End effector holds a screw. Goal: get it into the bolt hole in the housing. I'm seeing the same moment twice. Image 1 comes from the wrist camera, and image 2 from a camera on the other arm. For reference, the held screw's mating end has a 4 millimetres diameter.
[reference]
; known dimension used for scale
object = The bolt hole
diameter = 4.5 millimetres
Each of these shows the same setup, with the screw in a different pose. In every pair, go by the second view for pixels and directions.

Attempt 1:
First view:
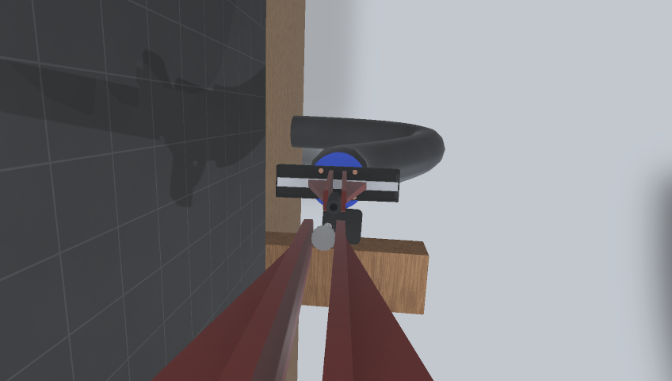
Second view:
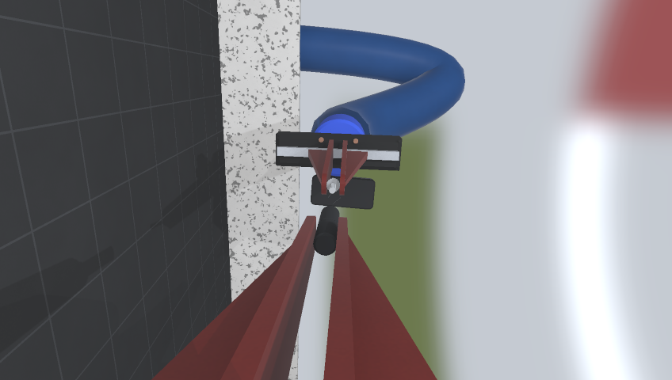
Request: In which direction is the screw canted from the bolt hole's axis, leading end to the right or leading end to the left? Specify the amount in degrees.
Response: 0°
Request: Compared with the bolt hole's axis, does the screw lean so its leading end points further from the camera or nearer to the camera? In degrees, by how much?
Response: 4° nearer
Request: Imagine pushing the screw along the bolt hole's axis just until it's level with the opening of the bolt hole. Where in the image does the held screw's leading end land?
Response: [327, 212]
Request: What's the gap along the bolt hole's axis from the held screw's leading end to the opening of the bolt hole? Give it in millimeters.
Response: 54 mm

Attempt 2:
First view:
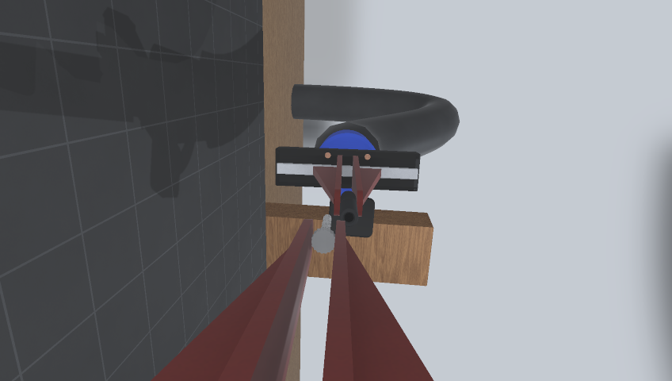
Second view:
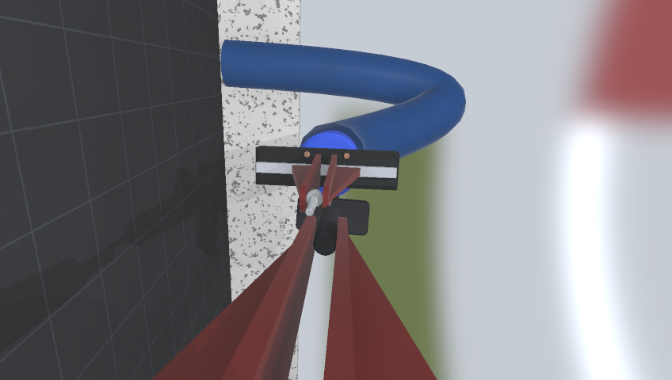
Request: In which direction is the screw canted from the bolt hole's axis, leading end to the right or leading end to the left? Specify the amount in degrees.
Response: 0°
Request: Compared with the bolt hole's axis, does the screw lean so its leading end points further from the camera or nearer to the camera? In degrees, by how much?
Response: 0°
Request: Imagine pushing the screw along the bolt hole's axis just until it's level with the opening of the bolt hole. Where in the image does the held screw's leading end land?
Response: [309, 212]
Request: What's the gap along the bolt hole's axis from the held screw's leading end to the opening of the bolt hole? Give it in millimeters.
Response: 1 mm

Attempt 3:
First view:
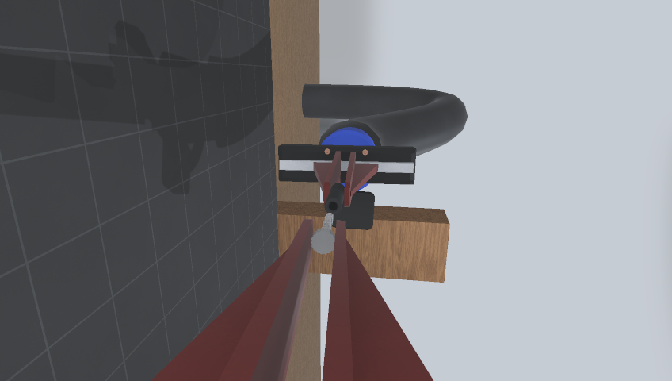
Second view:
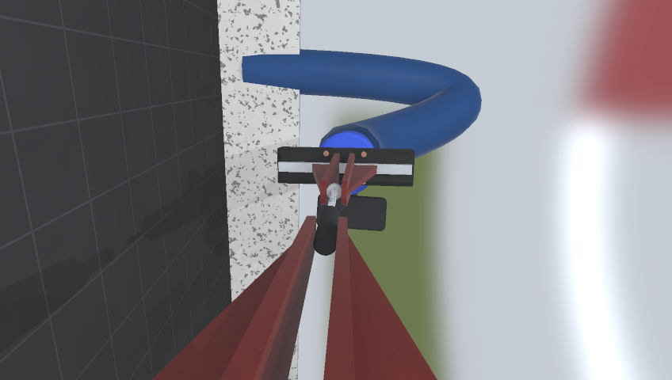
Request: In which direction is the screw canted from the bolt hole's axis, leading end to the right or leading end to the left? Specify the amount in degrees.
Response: 1° left
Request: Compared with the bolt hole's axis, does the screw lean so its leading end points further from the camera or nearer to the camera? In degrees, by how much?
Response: 2° further
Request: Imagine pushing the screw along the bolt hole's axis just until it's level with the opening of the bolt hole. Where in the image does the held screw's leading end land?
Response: [329, 214]
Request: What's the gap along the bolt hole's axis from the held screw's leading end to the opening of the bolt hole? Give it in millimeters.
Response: 18 mm
